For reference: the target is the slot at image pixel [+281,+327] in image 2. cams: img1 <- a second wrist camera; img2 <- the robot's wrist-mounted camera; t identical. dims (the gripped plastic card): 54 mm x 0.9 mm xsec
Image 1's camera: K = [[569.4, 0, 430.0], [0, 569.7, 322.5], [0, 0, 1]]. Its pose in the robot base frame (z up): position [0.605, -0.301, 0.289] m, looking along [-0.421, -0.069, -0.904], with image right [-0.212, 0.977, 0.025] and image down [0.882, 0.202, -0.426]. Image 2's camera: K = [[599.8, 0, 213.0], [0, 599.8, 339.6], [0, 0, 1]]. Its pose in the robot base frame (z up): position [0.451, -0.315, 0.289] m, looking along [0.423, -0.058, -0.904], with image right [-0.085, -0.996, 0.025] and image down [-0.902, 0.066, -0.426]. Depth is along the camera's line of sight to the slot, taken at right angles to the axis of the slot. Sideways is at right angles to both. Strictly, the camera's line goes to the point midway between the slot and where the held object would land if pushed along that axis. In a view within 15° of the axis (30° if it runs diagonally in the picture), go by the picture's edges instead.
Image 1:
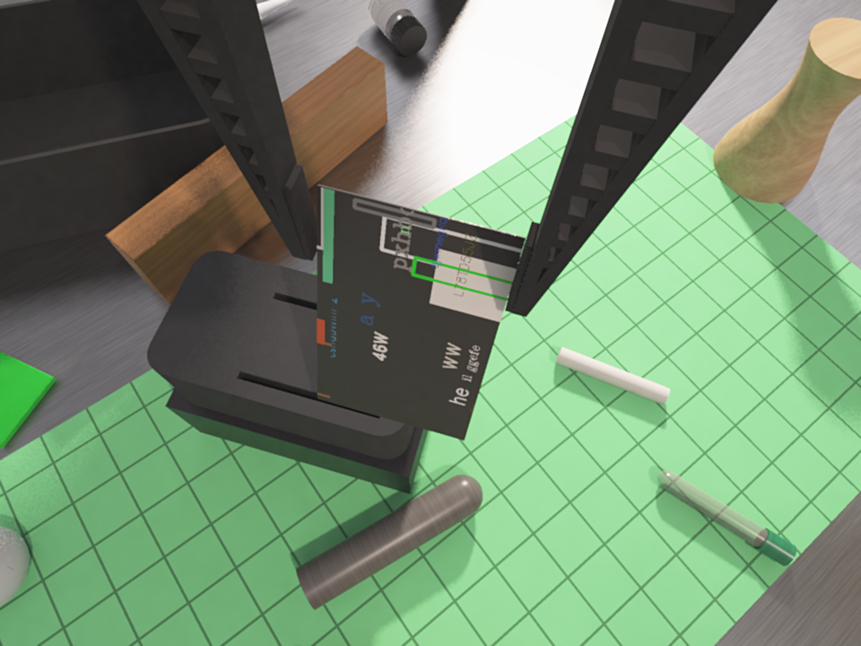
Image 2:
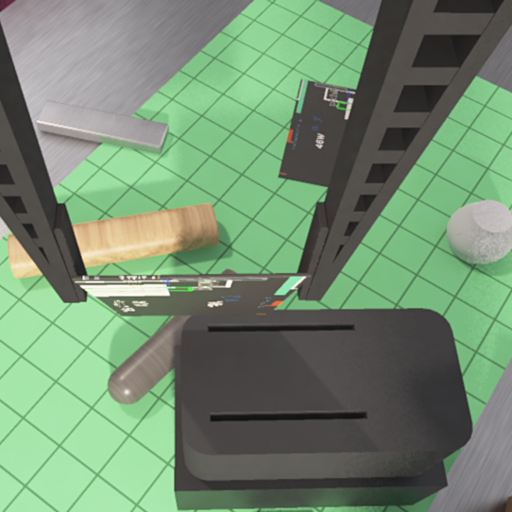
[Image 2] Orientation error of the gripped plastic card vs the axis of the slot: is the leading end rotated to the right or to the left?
Left

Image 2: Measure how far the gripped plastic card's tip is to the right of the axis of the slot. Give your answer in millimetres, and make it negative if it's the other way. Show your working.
Leading end at (195, 314), slot at (281, 327)
Gap along the axis ≈ 7.3 mm
Pushed straight in, it lands at (195, 323)
Its miss has a component of 86.2 px to the left
Scale that way ≈ 2.64 px/mm
Offset = 86.2 / 2.64 = 32.7 mm
=> -32.7

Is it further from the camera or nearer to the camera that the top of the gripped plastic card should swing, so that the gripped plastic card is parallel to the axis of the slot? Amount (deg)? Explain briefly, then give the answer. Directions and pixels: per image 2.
If it were straight, the gripped plastic card would be seen about 28° from end-on
It's seen about 6° from end-on
Its top leans 28 - 6 = 22° nearer to the camera, so its leading end points further from the camera
=> Further, 22°

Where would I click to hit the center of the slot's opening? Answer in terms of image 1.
(308, 394)

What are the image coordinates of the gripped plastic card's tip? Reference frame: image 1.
(390, 418)

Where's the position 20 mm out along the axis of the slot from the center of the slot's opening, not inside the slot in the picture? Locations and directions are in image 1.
(298, 376)

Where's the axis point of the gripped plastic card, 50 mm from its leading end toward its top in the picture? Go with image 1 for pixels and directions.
(405, 315)

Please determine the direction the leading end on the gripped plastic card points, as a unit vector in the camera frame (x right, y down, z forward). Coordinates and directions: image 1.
[-0.13, 0.72, 0.68]

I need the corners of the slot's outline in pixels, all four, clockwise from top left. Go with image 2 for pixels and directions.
(207, 324), (354, 323), (355, 329), (208, 331)

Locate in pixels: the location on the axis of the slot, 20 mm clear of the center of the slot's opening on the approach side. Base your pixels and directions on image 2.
(289, 301)

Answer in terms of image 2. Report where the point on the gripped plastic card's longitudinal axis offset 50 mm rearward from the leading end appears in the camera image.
(193, 296)

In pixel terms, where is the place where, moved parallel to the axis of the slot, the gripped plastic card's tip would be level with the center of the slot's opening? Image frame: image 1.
(391, 424)
